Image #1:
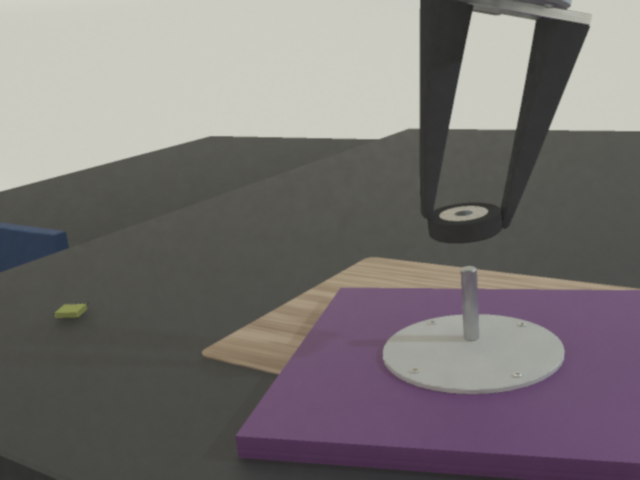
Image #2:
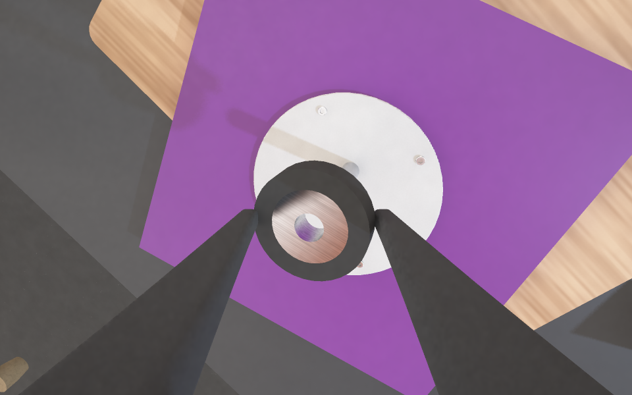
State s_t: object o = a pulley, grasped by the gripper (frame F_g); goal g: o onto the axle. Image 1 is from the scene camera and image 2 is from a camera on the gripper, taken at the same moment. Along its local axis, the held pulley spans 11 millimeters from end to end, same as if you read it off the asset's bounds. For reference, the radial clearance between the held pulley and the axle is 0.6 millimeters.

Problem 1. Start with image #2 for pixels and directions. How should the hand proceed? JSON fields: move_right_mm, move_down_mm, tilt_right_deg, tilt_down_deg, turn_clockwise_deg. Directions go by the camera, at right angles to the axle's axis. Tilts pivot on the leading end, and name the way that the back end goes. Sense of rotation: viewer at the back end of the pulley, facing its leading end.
{"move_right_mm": 0.6, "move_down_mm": 1.4, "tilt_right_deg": 3, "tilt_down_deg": -1, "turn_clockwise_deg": 0}
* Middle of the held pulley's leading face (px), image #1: (465, 231)
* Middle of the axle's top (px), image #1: (468, 268)
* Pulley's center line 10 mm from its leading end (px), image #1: (463, 215)
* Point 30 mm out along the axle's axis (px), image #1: (466, 218)
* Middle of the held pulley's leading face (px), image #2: (318, 215)
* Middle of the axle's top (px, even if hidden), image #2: (333, 198)
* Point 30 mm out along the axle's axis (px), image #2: (314, 228)
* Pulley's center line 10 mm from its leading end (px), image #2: (310, 226)
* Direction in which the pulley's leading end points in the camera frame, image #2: [0.31, -0.34, 0.89]
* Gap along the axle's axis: 22 mm
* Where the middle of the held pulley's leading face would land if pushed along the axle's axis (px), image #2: (331, 195)
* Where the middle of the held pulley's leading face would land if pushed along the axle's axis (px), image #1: (466, 267)

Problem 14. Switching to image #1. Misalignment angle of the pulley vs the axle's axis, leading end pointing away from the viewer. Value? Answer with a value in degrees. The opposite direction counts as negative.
2

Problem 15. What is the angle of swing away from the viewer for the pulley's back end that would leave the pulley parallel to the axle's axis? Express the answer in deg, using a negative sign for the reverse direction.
2

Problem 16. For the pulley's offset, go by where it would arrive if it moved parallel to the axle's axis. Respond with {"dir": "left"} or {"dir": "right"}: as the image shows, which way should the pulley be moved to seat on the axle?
{"dir": "right"}
